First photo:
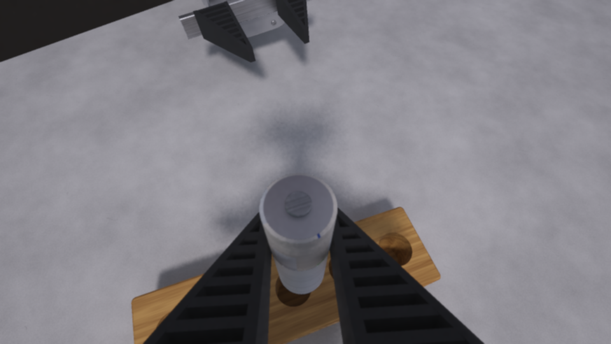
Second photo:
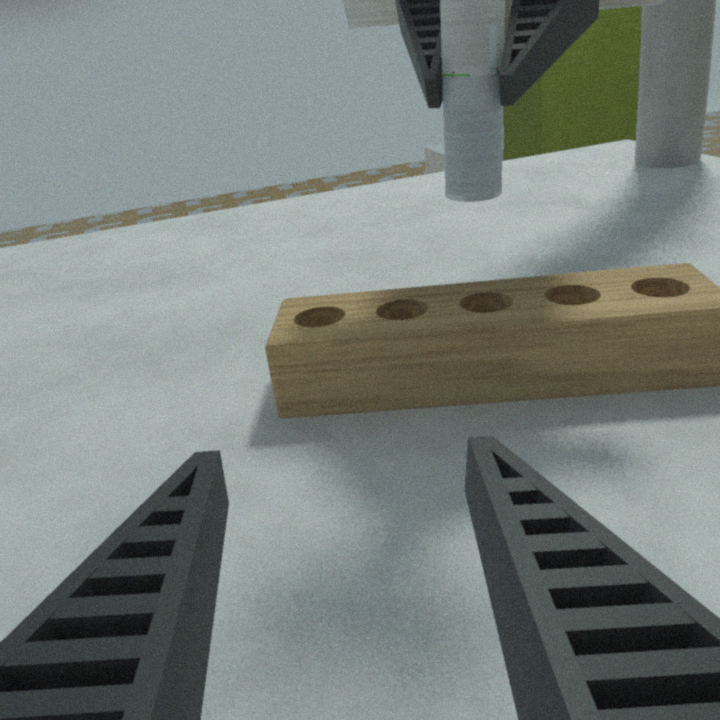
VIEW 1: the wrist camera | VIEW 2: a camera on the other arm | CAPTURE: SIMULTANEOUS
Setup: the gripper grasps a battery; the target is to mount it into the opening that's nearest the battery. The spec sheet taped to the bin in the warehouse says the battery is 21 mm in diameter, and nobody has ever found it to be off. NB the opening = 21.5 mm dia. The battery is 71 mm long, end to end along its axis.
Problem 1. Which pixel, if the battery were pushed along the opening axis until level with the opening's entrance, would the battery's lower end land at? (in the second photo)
(476, 301)
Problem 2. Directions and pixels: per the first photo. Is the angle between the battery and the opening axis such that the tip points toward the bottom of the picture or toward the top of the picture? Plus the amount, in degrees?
Down, 1°
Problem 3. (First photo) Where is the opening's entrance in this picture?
(293, 286)
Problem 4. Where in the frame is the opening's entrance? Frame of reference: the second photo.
(486, 302)
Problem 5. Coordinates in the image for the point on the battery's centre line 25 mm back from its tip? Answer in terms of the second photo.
(472, 125)
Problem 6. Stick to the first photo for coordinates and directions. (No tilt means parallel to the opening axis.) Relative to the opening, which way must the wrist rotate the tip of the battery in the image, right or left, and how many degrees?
Left, 2 degrees
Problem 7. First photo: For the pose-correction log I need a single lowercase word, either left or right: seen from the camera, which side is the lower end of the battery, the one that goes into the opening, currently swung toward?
right
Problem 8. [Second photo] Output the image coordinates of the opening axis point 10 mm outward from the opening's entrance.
(485, 278)
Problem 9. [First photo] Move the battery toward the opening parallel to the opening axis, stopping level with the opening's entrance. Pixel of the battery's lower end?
(300, 286)
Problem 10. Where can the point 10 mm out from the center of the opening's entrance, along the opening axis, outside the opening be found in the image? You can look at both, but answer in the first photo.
(293, 283)
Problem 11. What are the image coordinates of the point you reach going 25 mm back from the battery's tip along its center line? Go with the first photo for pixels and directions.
(300, 254)
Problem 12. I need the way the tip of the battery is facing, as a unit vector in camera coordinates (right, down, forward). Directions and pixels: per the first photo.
[0.00, 0.52, 0.85]
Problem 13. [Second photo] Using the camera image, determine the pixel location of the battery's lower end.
(473, 194)
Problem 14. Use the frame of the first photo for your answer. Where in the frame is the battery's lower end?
(301, 270)
